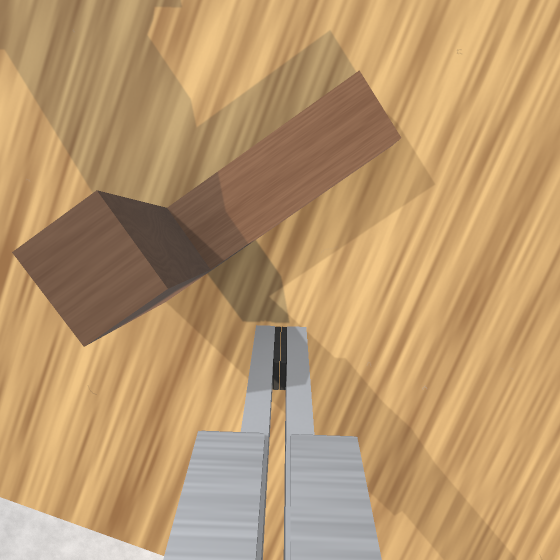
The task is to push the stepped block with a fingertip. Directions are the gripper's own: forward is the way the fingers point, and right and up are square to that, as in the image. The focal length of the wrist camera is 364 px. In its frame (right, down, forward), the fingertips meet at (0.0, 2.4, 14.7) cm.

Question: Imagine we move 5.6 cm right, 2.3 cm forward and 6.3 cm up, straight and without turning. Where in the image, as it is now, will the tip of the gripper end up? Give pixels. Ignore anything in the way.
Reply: (433, 173)

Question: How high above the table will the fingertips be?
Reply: 0.9 cm

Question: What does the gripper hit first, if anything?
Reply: Nothing
